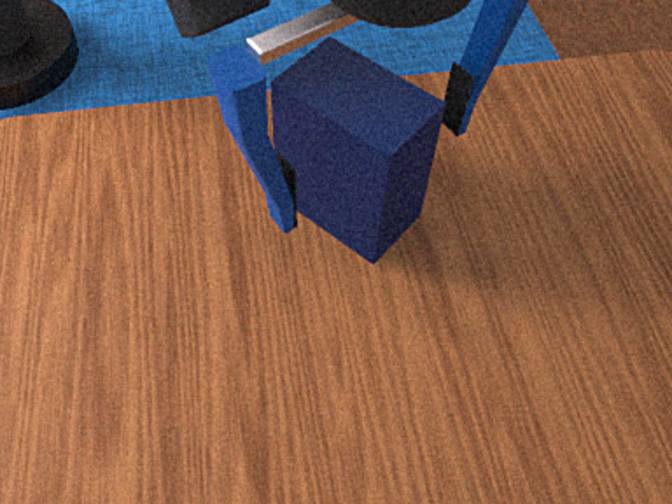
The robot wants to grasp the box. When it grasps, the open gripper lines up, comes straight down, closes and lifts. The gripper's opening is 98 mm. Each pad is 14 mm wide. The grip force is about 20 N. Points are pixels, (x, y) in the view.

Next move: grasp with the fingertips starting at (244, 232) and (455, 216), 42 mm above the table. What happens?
It slips out as the fingers close.
